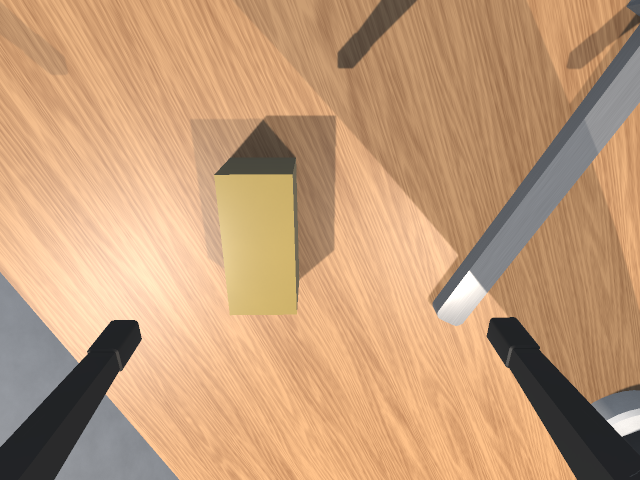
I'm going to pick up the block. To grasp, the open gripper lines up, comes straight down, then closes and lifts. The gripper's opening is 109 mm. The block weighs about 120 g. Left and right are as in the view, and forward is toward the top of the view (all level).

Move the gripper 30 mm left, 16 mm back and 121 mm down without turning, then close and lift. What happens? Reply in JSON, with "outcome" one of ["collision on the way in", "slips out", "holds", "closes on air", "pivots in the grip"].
{"outcome": "holds"}

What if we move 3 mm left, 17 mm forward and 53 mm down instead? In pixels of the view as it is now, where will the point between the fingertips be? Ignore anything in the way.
(306, 218)

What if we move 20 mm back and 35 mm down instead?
(315, 316)

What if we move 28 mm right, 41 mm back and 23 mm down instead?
(384, 377)

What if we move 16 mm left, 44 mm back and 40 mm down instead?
(280, 355)

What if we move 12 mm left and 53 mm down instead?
(286, 255)

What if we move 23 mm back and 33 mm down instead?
(315, 325)
